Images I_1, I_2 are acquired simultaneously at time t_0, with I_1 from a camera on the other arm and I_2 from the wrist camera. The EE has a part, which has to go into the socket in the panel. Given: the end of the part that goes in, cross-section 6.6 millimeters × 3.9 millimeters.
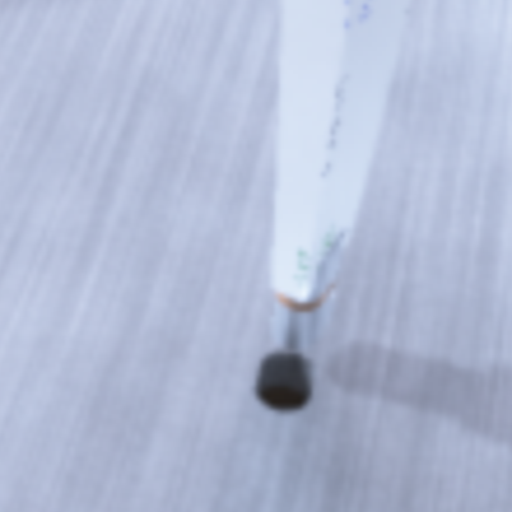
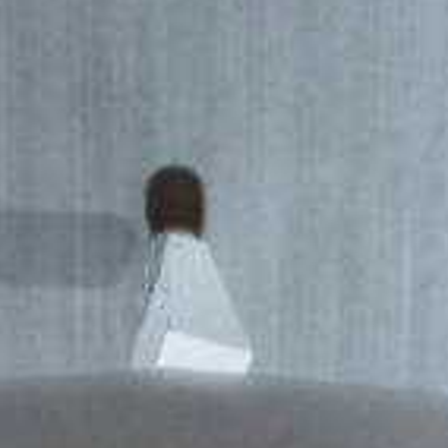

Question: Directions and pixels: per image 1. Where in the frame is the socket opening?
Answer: [285, 380]
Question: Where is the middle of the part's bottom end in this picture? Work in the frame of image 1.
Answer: [300, 326]
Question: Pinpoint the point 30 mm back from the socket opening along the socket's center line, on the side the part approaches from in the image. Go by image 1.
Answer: [332, 92]
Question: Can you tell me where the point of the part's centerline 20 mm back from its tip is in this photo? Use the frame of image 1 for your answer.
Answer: [331, 138]
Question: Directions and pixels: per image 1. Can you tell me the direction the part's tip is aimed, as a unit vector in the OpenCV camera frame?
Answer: [0.04, 0.69, 0.73]
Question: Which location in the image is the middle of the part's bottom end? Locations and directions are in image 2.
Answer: [170, 265]
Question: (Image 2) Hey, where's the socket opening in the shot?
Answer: [174, 209]
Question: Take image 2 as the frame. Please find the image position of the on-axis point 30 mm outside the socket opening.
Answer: [174, 331]
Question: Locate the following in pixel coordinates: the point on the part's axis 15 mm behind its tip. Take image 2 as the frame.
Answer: [170, 326]
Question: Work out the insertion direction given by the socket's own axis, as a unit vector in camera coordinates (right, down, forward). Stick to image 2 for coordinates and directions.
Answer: [0.07, -0.28, 0.96]
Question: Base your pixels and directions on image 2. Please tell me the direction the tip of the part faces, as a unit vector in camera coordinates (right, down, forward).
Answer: [0.07, -0.28, 0.96]
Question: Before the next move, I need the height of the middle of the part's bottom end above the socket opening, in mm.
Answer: 2.9 mm
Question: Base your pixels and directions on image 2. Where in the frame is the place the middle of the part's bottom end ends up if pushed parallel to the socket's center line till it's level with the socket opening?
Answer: [170, 254]
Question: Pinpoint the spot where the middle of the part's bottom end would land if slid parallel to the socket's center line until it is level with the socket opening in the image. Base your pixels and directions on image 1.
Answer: [296, 351]
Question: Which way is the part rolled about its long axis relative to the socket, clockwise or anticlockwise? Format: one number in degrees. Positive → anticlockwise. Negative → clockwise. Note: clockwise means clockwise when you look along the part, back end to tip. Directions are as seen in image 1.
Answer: -16
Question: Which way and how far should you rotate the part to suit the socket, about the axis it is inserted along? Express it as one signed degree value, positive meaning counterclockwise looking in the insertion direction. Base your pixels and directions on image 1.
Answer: +16°
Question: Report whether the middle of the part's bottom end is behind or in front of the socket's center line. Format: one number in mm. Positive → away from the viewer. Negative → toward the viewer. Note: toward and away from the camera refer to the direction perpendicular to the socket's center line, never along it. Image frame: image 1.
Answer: 3.8
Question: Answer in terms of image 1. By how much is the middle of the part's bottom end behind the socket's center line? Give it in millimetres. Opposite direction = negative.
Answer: 3.8
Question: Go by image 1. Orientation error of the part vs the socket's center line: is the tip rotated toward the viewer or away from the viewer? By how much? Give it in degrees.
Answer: 0 degrees
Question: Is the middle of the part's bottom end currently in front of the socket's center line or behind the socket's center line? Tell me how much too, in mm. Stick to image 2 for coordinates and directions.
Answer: behind, 3.8 mm
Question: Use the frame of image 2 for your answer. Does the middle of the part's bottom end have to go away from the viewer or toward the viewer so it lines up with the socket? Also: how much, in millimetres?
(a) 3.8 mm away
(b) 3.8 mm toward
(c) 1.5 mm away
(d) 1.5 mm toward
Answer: b
